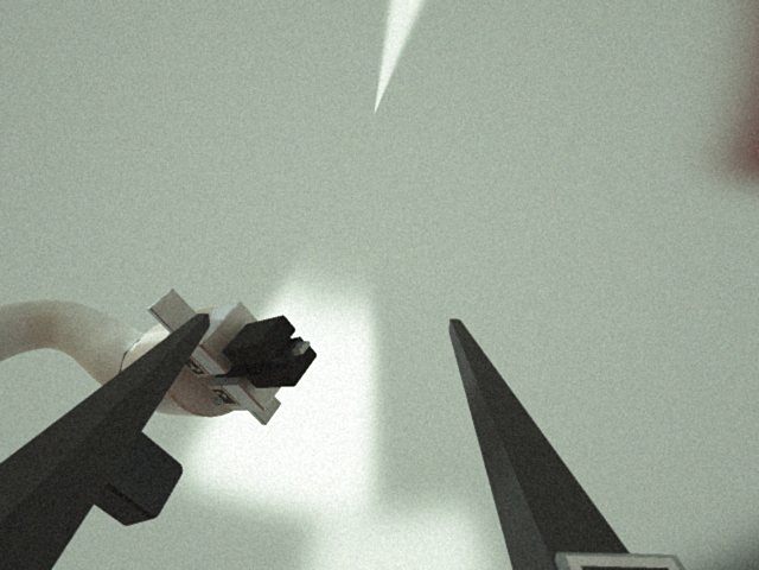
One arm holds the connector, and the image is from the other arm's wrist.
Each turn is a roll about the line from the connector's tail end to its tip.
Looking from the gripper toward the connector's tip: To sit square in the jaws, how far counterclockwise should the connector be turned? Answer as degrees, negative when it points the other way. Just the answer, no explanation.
-4
